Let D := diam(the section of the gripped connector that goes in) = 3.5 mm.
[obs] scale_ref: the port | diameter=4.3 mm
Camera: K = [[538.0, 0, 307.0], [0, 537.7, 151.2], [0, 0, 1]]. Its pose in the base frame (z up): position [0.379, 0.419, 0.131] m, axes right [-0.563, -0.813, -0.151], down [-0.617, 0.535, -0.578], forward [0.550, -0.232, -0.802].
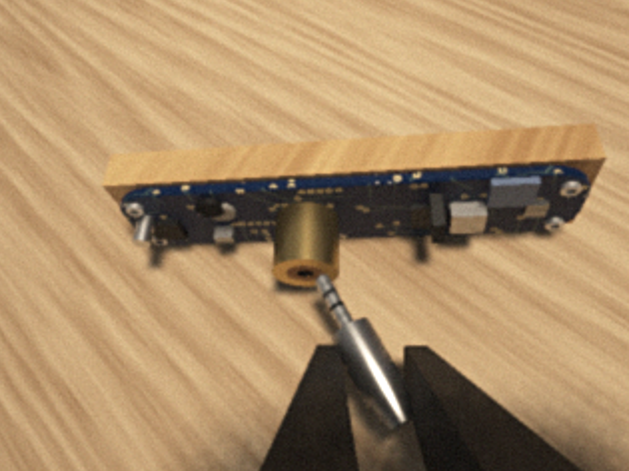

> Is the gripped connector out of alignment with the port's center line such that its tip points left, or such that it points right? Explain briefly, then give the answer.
Tip at (320, 277)
30 mm back along its center line: (389, 399)
If it were straight, that would be at (317, 418)
The difference has a component of 71.0 px right
At about 4.95 px/mm, that's 71.0 / 4.95 = 14.3 mm
Its rear end leans asin(14.3 / 30) = 28° that way, so its tip points left
Final answer: Left
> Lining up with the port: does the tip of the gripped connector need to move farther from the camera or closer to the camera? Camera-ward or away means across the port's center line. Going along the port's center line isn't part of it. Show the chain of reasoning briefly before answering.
Tip at (320, 277), port at (305, 273)
Gap along the axis ≈ 2.0 mm
Pushed straight in, it lands at (320, 269)
Its miss has a component of 4.7 px closer to the camera
Scale that way ≈ 1.67 px/mm
Offset = 4.7 / 1.67 = 2.8 mm
Final answer: Farther
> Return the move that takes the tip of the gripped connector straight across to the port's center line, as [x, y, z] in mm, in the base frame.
[2.4, 3.2, -2.2]
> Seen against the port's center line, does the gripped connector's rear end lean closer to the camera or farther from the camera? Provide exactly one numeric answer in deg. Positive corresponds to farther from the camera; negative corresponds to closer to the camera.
-4
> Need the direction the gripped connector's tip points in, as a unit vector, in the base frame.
[0.99, -0.14, 0.01]
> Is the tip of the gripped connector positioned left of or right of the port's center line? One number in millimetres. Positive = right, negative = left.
+3.6
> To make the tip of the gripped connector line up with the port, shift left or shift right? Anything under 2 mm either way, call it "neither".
Left
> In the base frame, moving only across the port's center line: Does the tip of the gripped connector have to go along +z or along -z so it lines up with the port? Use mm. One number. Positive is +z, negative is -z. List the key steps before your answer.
Move right ≈ -3.6 mm, along [-0.59, -0.79, -0.15]
Move farther from the camera ≈ 2.8 mm, along [0.09, 0.12, -0.99]
z: -3.6 × -0.15 + 2.8 × -0.99 = -2.2 mm
Final answer: -2.2
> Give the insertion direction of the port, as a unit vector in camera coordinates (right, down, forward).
[0.03, -0.81, 0.58]
